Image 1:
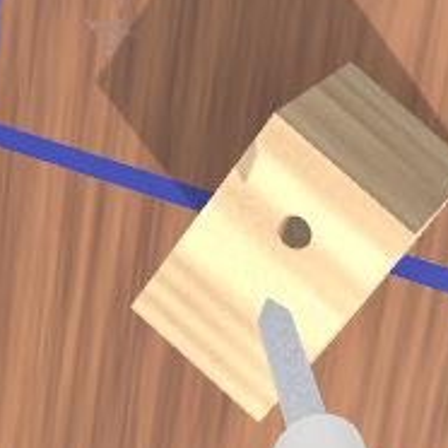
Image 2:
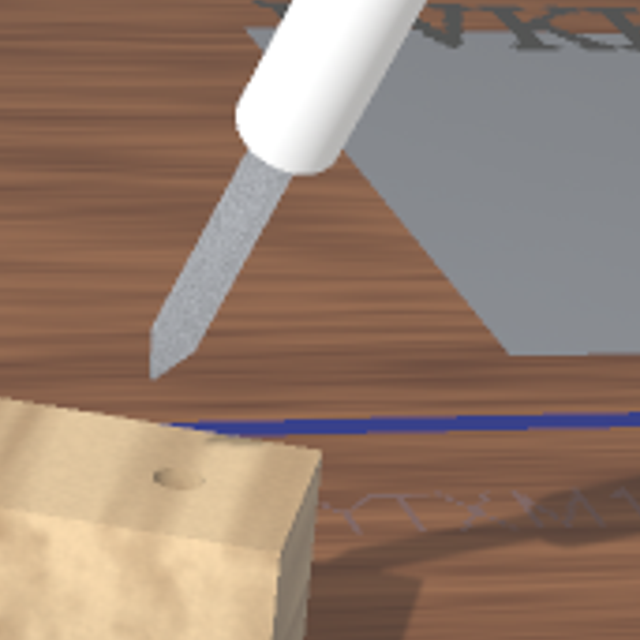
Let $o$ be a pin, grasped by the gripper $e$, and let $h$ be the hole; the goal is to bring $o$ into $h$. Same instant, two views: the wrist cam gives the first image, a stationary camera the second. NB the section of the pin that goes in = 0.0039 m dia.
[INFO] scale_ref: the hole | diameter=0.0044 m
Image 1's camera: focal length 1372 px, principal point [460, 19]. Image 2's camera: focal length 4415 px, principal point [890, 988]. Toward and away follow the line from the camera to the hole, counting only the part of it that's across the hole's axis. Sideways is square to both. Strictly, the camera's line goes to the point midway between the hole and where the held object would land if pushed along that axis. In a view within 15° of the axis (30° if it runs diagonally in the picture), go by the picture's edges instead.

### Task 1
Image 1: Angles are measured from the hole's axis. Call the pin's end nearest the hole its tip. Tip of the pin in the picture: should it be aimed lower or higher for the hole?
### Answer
lower

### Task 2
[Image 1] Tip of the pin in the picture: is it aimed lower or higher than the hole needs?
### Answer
higher

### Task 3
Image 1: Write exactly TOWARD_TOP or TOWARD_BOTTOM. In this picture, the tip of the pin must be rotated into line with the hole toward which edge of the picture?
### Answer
TOWARD_BOTTOM

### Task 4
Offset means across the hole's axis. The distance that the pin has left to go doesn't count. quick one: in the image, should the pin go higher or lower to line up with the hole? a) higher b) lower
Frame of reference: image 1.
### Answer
a

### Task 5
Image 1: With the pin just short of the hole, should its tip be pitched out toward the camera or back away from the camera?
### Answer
Out toward the camera
